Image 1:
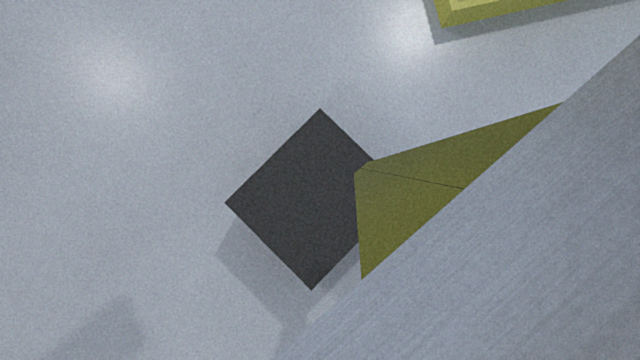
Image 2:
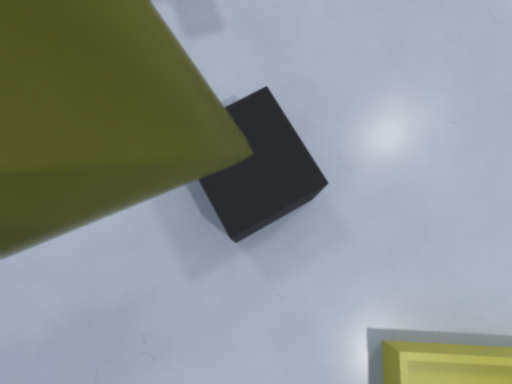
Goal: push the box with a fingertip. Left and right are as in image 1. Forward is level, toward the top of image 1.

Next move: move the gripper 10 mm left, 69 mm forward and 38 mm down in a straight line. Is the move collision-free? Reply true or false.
true
